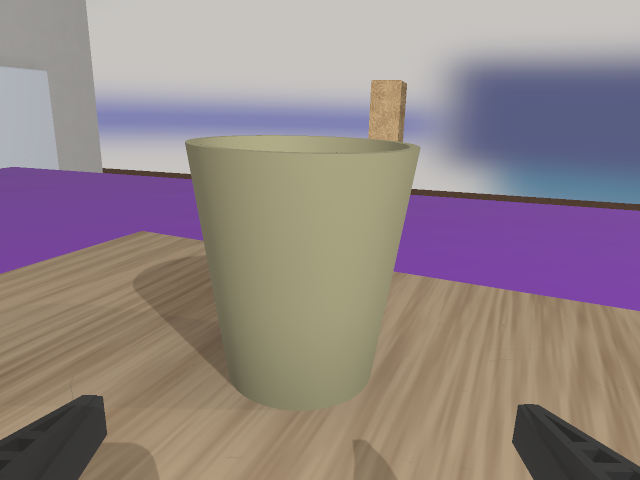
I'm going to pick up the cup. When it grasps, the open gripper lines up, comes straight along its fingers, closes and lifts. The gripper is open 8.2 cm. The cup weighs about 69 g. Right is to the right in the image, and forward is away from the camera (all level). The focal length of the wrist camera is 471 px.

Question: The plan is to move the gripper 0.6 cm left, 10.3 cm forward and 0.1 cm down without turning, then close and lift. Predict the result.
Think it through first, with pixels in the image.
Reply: Open fingertips: [200, 258] and [400, 263]
Their height above the table: 4.2 cm
Way in: clear.
The fingers overlap it by 4.7 cm from their tips.
Width at the pads: 6.8 cm
Once gripped, the pads press on it about 10° from head-on.
Weight: about 69 g
Center of mass: [301, 269]
The pads can hold that.
Answer: It's held firmly, and lifts cleanly.
